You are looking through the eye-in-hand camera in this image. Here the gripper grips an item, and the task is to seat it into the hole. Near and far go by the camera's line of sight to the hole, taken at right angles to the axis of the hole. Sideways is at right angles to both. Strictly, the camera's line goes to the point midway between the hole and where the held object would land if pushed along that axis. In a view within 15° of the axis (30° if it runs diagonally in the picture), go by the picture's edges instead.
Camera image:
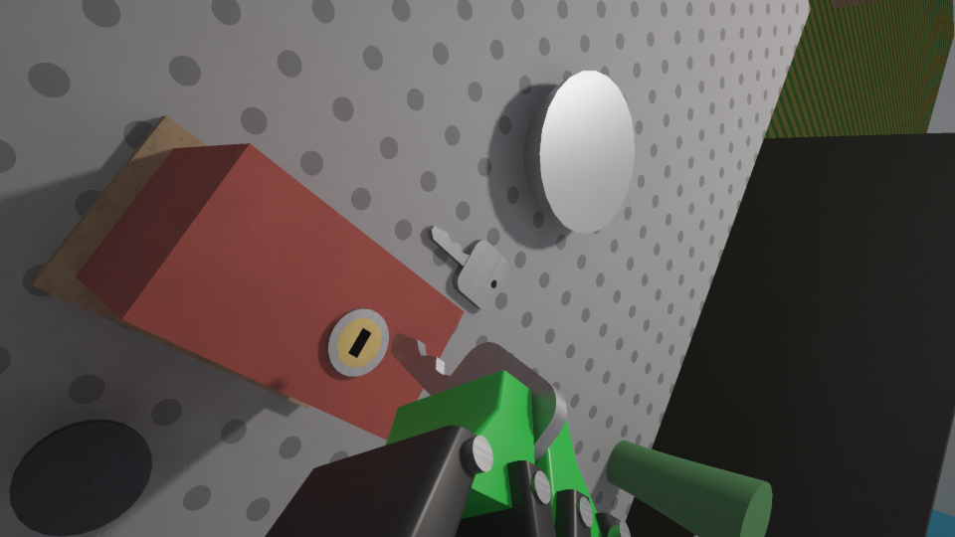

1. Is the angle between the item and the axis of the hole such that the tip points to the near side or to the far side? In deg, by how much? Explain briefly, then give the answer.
Tip at [398, 338]
20 mm back along its center line: [439, 378]
If it were straight, that would be at [453, 360]
The difference has a component of 4.4 px to the near side
At about 3.43 px/mm, that's 4.4 / 3.43 = 1.3 mm
Its back end leans asin(1.3 / 20) = 4° that way, so its tip points to the far side
Final answer: far side, 4°

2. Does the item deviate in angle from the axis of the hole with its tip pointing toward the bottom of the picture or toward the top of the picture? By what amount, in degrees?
up, 13°

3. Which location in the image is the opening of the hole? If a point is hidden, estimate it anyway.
[359, 342]

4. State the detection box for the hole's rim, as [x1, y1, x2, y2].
[347, 327, 371, 358]

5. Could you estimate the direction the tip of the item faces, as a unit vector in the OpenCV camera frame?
[-0.54, -0.32, 0.78]

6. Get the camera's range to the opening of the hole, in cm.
14.4 cm

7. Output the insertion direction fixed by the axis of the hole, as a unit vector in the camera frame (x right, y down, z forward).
[-0.69, -0.14, 0.71]

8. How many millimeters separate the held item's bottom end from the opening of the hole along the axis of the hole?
14.0 mm

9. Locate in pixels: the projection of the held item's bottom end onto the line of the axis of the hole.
[391, 356]

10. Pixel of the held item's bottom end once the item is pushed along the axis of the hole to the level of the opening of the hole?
[366, 326]
